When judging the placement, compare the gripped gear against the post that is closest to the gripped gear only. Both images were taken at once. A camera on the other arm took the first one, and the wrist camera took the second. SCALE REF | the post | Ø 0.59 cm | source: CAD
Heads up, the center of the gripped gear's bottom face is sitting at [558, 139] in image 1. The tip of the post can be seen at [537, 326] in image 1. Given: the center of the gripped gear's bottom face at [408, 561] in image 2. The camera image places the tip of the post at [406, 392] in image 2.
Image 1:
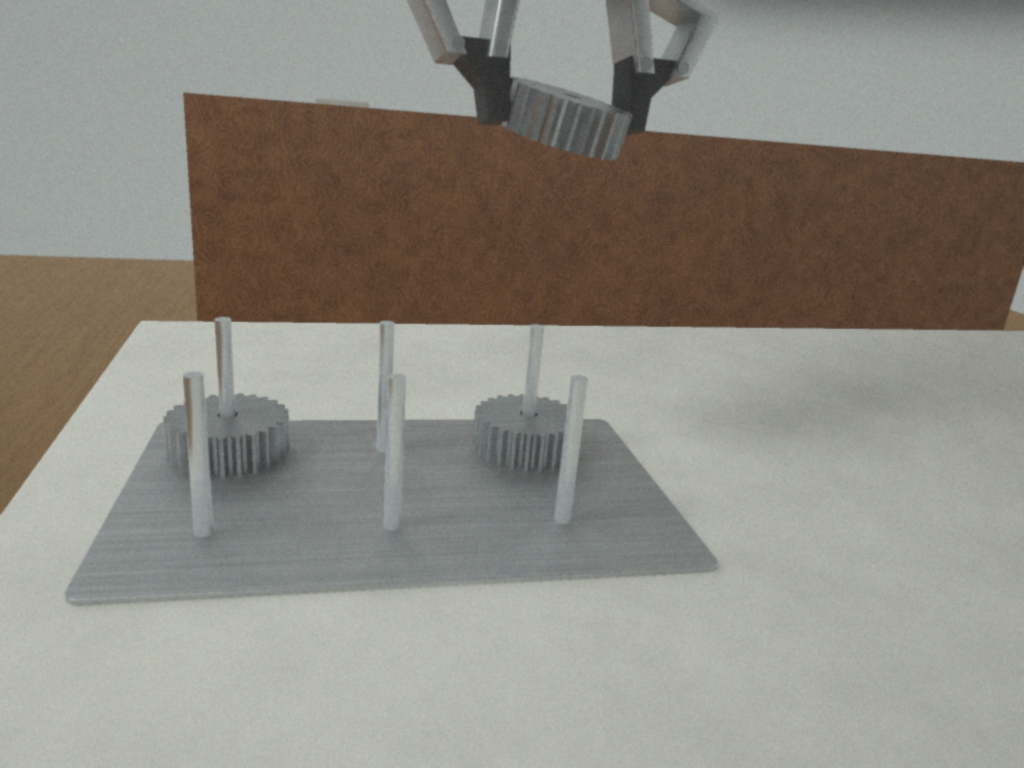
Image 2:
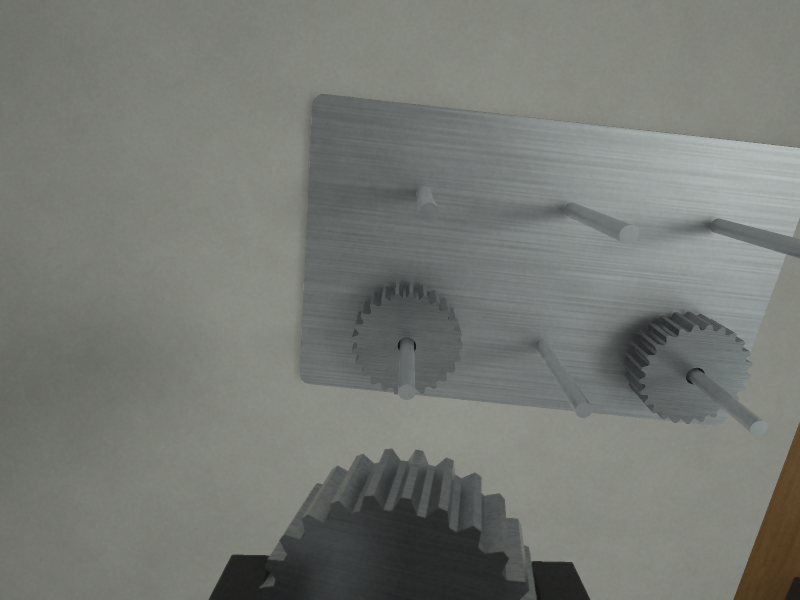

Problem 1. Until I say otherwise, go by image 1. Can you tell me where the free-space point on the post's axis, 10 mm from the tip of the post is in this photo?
[539, 302]

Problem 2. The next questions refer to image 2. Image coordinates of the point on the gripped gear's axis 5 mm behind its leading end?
[403, 580]

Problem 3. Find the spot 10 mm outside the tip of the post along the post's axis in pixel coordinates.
[406, 407]

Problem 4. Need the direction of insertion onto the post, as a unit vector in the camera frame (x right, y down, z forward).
[0.02, -0.31, 0.95]

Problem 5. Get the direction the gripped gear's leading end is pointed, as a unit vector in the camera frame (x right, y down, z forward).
[0.17, -0.15, 0.97]

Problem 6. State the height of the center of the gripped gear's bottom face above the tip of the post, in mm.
74 mm

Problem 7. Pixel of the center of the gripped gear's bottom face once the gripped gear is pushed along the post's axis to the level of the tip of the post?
[408, 381]

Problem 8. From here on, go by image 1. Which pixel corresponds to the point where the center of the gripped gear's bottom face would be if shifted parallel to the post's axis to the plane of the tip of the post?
[539, 329]

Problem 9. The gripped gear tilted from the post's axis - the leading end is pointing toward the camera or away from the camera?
away

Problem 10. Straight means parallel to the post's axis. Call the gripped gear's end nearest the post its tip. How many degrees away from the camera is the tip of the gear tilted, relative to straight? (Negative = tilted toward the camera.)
5°

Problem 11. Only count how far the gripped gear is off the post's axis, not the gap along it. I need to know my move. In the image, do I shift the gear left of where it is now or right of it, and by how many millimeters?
Left of it, 1 mm

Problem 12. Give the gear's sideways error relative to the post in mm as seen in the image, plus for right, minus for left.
+1 mm

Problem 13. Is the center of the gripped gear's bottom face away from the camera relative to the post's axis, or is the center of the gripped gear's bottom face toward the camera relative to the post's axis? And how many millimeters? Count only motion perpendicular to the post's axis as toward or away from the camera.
toward, 4 mm

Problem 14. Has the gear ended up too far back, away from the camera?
No

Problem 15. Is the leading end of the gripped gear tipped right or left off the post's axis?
left

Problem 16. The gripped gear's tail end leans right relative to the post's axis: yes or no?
yes

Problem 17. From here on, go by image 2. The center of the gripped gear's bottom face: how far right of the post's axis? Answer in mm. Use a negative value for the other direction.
0

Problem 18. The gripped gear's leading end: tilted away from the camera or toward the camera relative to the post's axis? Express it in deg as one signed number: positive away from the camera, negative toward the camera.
9

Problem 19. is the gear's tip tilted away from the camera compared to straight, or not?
yes
